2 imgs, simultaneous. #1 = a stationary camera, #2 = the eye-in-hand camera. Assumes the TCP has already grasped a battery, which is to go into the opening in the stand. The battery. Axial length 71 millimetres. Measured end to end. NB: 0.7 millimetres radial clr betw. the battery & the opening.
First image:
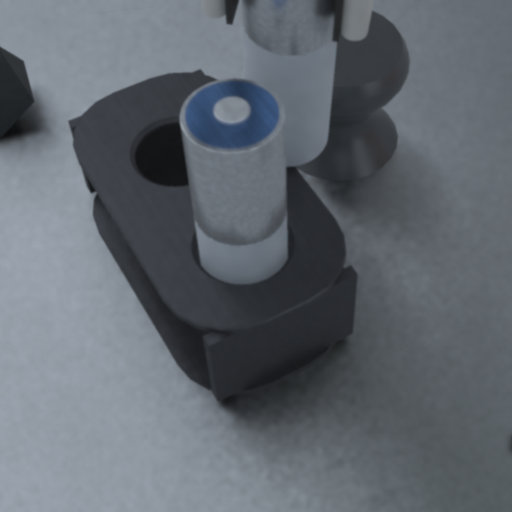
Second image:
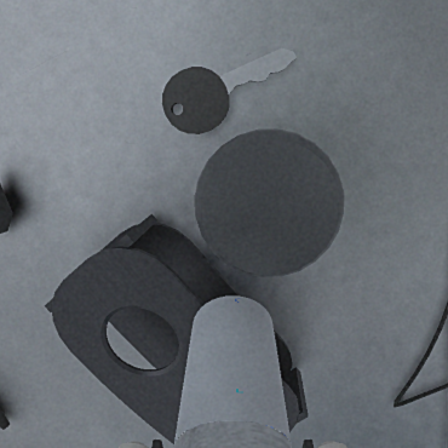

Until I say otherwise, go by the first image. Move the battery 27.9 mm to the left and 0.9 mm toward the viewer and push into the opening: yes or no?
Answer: No. Swing the battery's tail end 8 deg away from the viewer, pivoting on its tip. Then make that move, and push it straight in.
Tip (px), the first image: (287, 133)
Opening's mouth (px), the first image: (178, 150)
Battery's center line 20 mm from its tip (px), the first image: (288, 81)
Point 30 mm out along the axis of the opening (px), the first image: (163, 58)
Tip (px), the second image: (232, 327)
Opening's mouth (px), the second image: (140, 342)
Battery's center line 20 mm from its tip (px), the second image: (232, 379)
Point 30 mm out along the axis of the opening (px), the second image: (104, 408)
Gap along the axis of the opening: 2.3 mm
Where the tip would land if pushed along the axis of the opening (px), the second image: (233, 323)
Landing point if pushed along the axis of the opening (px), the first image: (287, 139)
